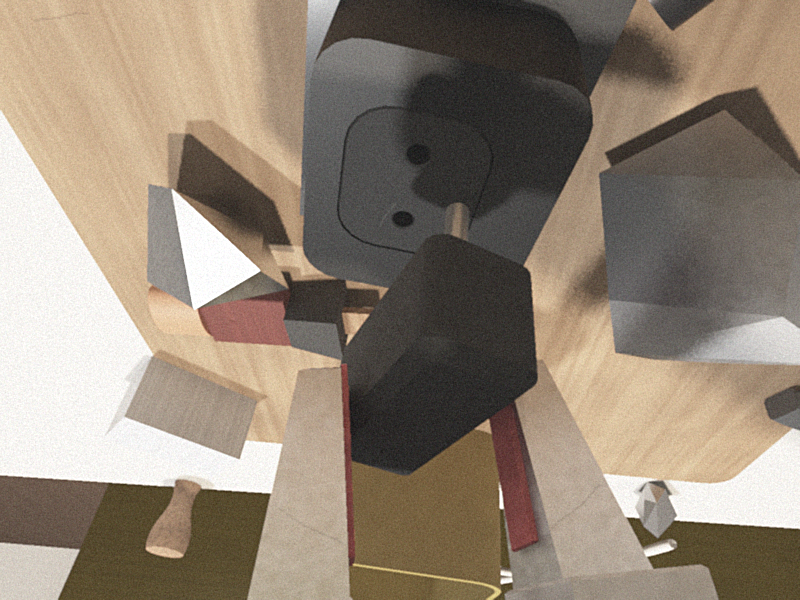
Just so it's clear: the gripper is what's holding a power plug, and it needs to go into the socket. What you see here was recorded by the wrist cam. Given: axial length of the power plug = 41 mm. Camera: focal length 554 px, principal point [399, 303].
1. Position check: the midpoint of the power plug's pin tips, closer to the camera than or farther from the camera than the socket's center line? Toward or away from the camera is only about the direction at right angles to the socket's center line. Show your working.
Tip at [433, 241], socket at [410, 189]
Gap along the axis ≈ 19.3 mm
Pushed straight in, it lands at [439, 180]
Its miss has a component of 12.3 px closer to the camera
Scale that way ≈ 3.54 px/mm
Offset = 12.3 / 3.54 = 3.5 mm
Answer: closer

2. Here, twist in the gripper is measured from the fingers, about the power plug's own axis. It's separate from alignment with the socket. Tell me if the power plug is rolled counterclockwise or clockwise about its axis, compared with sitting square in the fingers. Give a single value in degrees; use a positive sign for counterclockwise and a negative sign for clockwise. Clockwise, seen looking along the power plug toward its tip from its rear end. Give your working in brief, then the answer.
Across its tip, its midline runs from [424, 237] to [442, 245]
Square in the fingers, that would run from [423, 240] to [444, 242]
So it's rolled about 21° clockwise
Answer: -21

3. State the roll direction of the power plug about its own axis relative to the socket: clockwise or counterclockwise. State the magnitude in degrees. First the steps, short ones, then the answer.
Across its tip, its midline runs from [424, 237] to [442, 245]
Matched to the socket, that would run from [423, 239] to [443, 243]
So it's rolled about 16° clockwise
Answer: clockwise, 16°

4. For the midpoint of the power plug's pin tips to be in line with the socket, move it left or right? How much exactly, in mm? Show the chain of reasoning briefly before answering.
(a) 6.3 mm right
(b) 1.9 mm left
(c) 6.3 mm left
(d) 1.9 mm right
Tip at [433, 241], socket at [410, 189]
Gap along the axis ≈ 19.3 mm
Pushed straight in, it lands at [439, 180]
Its miss has a component of 27.7 px right
Scale that way ≈ 4.43 px/mm
Offset = 27.7 / 4.43 = 6.3 mm
Answer: c

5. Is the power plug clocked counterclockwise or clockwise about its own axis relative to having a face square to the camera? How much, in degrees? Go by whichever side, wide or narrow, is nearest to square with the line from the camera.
clockwise, 25°
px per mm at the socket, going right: 4.4
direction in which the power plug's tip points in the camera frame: [0.10, -0.77, 0.63]
